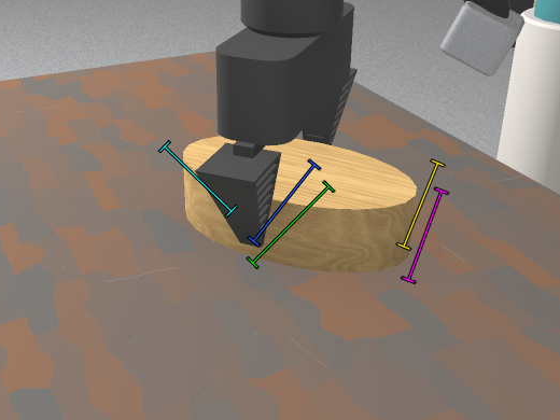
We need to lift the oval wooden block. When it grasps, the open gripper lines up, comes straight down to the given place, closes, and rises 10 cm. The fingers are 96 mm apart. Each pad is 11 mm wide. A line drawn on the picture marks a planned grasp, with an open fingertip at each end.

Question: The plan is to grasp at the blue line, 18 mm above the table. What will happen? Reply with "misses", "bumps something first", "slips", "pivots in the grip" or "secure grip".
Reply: secure grip
